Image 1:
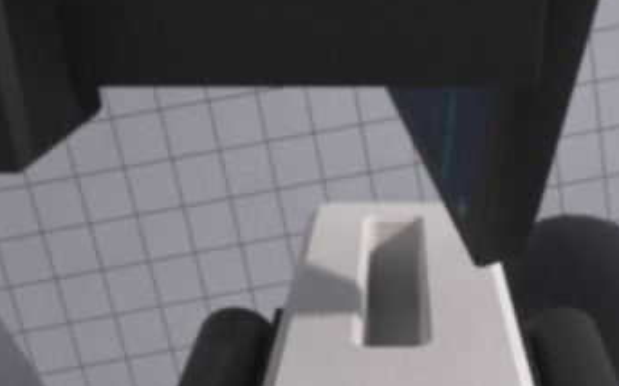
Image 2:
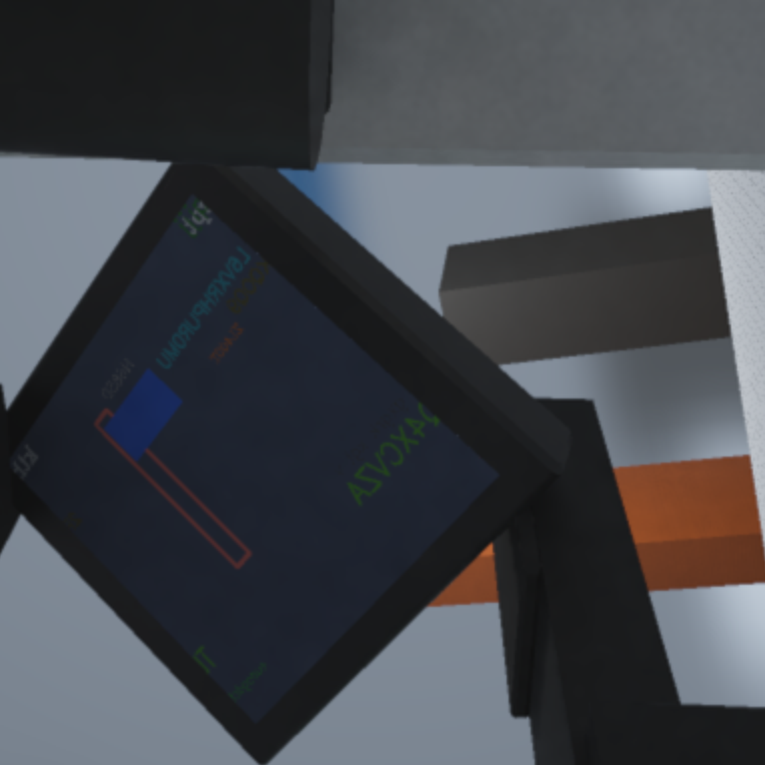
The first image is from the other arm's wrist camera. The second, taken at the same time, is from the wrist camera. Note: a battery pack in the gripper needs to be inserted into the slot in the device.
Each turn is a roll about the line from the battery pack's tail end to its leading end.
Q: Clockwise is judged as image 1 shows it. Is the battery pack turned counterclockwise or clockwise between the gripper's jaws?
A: counterclockwise
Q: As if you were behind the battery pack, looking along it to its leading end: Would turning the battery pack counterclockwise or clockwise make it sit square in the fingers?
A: clockwise
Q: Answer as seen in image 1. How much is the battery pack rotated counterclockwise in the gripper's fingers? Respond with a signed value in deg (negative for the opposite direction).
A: +21.9
